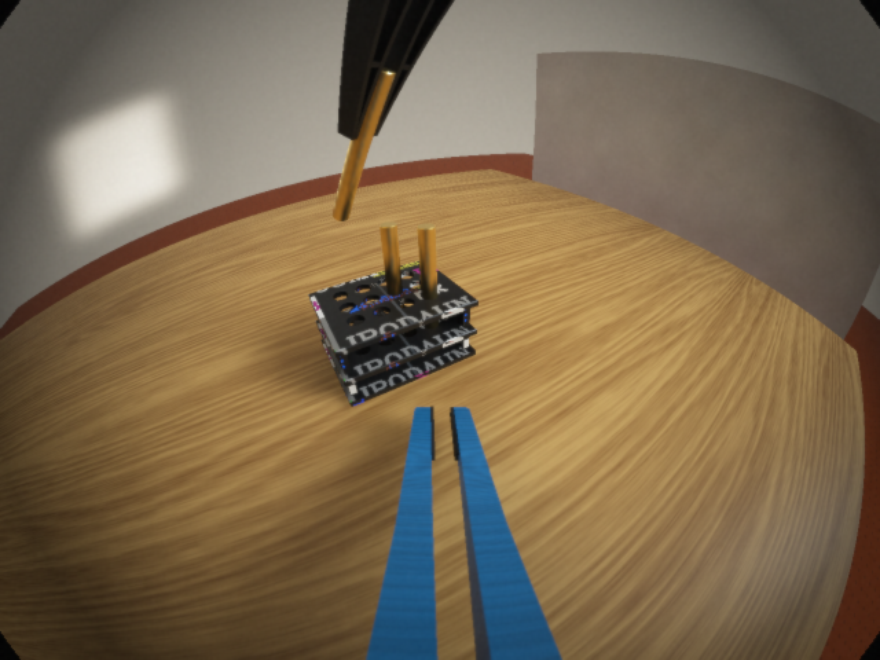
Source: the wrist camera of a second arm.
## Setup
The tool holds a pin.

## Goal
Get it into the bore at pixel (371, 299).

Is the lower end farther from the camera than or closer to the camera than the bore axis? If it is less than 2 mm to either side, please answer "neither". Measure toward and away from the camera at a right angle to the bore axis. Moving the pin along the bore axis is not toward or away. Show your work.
Lower end at (340, 216), bore at (371, 299)
Gap along the axis ≈ 40.5 mm
Pushed straight in, it lands at (354, 297)
Its miss has a component of 4.8 px farther from the camera
Scale that way ≈ 1.08 px/mm
Offset = 4.8 / 1.08 = 4.4 mm
Answer: farther
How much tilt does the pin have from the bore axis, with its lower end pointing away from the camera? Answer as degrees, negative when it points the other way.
23
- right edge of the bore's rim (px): (380, 297)
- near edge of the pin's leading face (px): (340, 221)
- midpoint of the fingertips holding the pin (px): (357, 134)
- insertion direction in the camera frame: [0.02, 0.79, 0.61]
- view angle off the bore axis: 59°
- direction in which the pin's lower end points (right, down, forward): [-0.38, 0.54, 0.75]
